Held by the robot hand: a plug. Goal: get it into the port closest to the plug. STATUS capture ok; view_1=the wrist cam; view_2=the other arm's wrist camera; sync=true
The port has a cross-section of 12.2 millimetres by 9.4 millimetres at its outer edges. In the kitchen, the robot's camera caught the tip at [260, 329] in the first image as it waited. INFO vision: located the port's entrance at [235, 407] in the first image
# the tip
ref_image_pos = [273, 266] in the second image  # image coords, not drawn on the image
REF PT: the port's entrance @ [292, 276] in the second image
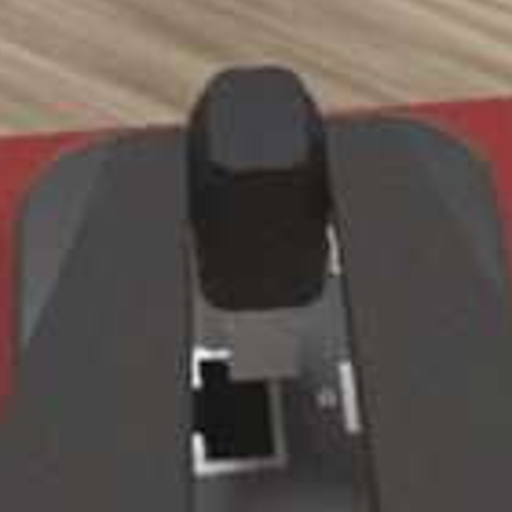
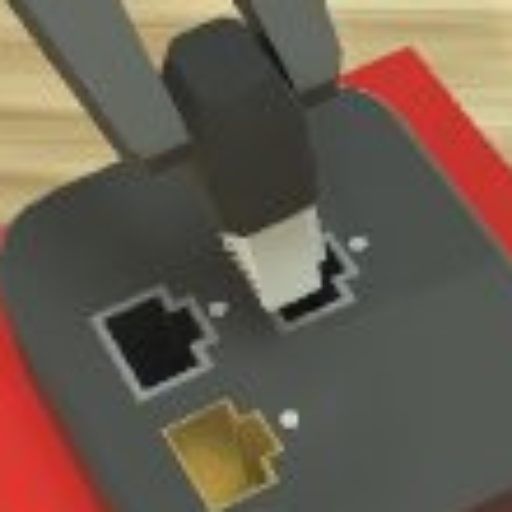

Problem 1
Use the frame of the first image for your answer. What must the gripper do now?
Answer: Move the plug 3 mm left and 4 mm towards the camera. Then slide it straight in.
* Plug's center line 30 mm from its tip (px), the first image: [257, 137]
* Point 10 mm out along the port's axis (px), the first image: [229, 356]
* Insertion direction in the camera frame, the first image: [0.03, 0.58, 0.81]
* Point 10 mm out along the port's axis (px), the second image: [279, 217]
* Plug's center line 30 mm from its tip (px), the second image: [223, 77]
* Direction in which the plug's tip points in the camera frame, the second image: [0.06, 0.63, 0.78]
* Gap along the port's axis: 8 mm
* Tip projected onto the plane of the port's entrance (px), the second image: [283, 311]
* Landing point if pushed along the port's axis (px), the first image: [263, 369]

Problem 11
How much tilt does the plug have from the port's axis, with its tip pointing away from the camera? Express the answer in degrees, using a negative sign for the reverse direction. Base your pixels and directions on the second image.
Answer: 1.5
